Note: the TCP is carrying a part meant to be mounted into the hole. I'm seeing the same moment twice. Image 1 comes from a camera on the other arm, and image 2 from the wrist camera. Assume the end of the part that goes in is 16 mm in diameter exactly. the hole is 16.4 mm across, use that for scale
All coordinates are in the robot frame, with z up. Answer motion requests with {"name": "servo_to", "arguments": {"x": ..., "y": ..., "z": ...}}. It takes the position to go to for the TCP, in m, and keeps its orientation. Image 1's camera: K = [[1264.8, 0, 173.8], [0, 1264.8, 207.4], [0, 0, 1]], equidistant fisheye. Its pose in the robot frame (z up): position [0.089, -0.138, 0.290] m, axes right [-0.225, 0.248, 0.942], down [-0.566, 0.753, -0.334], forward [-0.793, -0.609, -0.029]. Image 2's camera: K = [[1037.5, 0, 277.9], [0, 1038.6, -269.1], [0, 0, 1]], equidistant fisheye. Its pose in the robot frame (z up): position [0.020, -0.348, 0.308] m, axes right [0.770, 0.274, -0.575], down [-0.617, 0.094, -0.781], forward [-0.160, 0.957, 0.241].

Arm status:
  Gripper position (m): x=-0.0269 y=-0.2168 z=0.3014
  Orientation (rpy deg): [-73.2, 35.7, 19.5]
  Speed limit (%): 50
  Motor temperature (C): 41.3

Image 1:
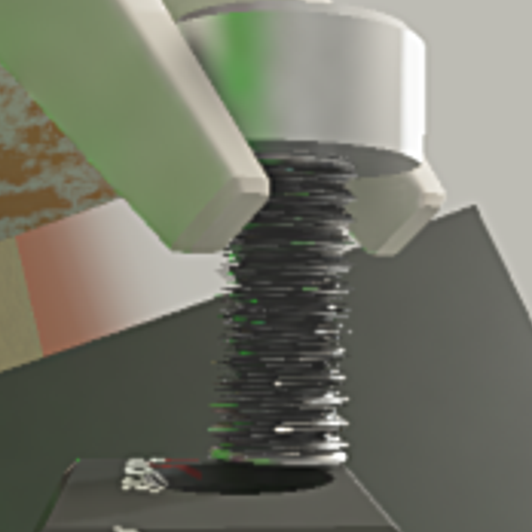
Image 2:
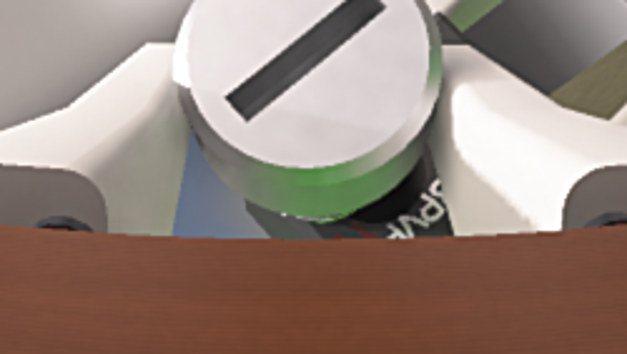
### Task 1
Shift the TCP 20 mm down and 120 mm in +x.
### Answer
{"name": "servo_to", "arguments": {"x": 0.0931, "y": -0.2168, "z": 0.2814}}

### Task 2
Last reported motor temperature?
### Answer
41.3 C
